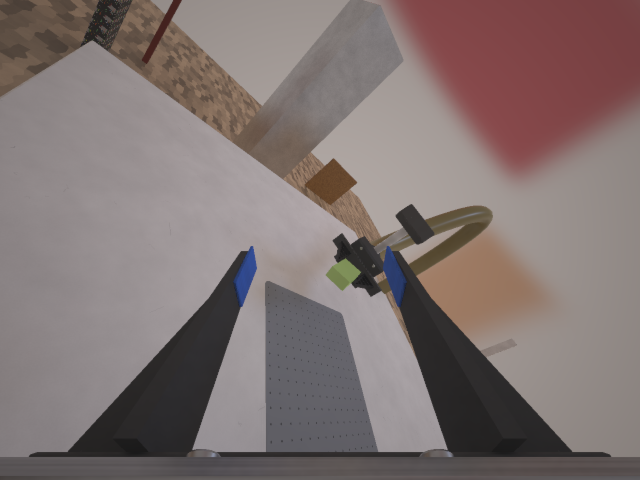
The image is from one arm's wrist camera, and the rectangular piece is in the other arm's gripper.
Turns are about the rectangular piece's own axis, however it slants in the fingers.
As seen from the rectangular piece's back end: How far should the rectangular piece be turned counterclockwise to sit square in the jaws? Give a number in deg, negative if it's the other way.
15

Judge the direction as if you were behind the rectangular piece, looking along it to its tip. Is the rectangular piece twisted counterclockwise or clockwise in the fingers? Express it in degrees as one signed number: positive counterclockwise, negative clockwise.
-15

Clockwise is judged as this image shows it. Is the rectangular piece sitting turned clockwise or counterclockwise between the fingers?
counterclockwise

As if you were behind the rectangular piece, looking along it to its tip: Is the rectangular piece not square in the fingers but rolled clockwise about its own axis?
yes
